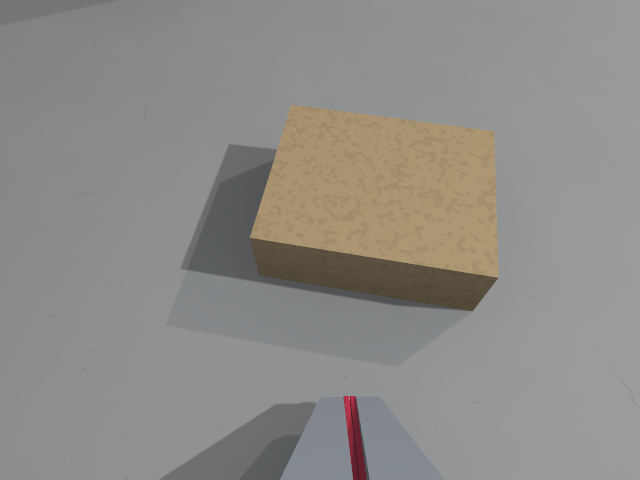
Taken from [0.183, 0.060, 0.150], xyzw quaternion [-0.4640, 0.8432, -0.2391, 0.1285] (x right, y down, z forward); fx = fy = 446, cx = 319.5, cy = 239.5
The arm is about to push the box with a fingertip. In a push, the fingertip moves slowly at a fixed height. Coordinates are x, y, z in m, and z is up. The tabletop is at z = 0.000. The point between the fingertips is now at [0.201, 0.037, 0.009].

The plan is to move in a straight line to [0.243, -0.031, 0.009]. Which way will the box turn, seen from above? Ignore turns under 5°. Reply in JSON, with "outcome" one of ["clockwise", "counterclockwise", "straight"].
{"outcome": "counterclockwise"}

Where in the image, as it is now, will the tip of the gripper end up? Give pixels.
[434, 211]
